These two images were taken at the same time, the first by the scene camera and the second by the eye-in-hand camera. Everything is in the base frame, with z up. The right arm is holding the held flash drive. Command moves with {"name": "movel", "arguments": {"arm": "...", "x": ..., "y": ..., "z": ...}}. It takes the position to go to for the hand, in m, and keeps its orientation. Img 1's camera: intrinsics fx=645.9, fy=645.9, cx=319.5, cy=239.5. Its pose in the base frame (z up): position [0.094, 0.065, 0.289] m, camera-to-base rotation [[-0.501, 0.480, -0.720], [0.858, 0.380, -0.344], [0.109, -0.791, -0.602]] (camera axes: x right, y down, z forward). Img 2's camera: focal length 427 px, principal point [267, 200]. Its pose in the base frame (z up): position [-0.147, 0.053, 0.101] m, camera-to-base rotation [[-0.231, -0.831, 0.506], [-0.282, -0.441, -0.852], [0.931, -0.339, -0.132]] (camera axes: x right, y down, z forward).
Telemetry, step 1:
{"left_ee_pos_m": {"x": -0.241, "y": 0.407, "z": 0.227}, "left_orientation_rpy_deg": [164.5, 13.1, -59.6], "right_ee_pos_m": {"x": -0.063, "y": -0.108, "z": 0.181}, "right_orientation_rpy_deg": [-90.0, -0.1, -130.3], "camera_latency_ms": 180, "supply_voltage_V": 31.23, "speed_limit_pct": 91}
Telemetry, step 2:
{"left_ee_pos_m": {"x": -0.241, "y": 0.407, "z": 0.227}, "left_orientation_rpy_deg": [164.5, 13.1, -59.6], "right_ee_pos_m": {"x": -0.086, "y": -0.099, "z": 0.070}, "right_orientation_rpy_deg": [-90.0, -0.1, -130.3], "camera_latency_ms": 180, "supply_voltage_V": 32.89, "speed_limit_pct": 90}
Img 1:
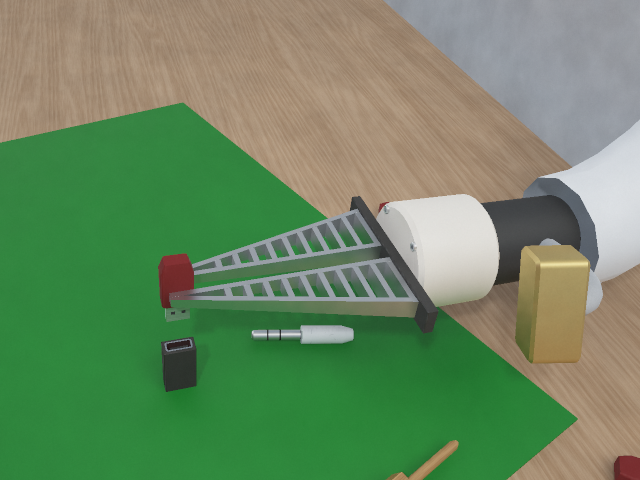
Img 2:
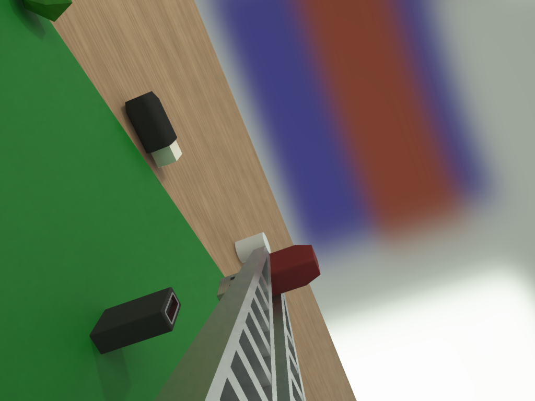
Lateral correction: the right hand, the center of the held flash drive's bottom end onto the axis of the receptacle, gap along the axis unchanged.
{"name": "movel", "arguments": {"arm": "right", "x": -0.086, "y": -0.099, "z": 0.070}}
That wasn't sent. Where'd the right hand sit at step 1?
{"x": -0.063, "y": -0.108, "z": 0.181}
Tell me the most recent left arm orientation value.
[164.5, 13.1, -59.6]
